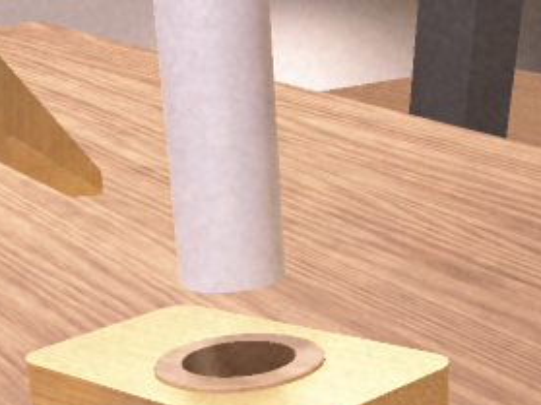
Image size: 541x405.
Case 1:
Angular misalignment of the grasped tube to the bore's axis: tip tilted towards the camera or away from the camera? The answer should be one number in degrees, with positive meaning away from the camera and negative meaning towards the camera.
0

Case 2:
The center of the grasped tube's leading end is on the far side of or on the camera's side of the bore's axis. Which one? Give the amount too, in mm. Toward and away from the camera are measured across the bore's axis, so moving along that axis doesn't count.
0.0 mm
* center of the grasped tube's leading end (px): [232, 278]
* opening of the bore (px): [238, 358]
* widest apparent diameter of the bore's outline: 115 px
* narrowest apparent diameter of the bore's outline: 35 px
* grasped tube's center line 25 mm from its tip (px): [224, 172]
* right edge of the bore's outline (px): [296, 353]
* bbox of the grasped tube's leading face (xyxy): [179, 264, 285, 292]
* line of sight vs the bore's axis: 72°
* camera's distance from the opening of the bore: 29.3 cm
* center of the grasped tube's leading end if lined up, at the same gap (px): [232, 278]
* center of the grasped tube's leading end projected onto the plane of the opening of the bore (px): [238, 358]
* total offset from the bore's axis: 0.1 mm
